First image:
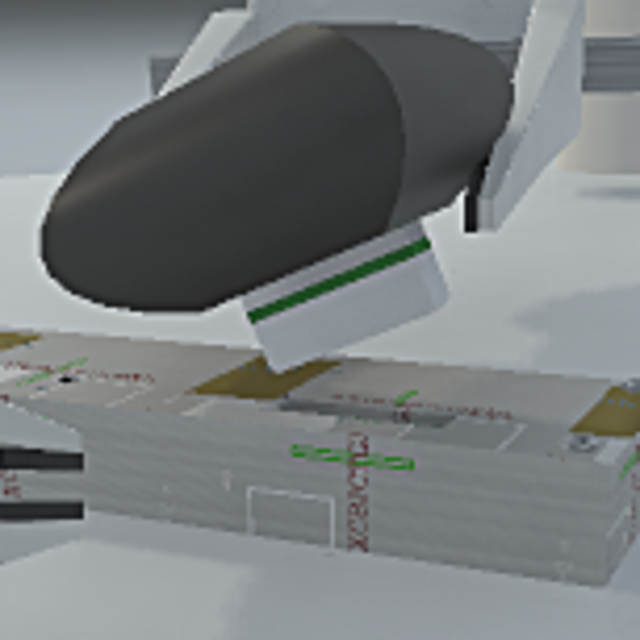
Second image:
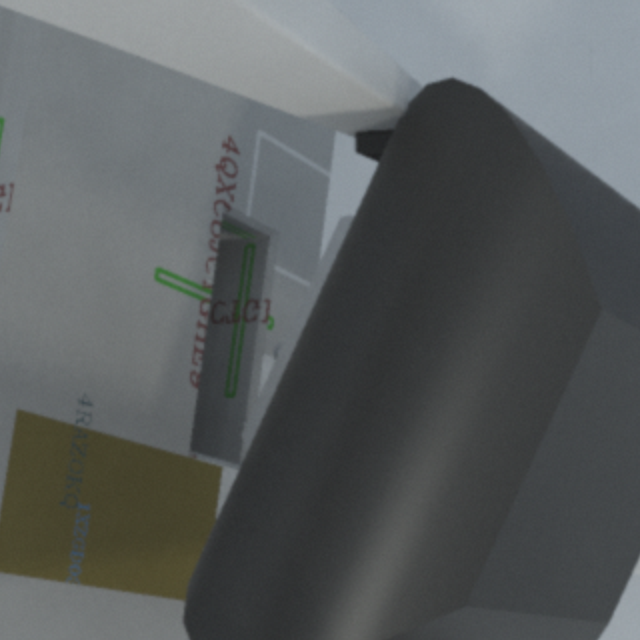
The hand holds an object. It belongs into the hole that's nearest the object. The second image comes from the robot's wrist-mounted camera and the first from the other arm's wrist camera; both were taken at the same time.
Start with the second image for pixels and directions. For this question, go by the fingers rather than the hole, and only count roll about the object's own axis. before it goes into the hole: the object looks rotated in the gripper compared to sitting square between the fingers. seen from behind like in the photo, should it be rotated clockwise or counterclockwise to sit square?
counterclockwise
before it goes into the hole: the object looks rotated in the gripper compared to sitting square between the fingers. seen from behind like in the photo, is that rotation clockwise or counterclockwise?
clockwise
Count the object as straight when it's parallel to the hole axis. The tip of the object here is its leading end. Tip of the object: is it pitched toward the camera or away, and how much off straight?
Away, 6°
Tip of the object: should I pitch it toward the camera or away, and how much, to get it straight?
Toward, 6°
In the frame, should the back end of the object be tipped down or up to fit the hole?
up
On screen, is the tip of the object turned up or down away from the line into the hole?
up
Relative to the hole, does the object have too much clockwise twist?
No.
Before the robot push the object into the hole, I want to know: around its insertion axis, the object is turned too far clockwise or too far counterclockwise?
Too far counterclockwise
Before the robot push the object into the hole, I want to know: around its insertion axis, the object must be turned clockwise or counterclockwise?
Clockwise
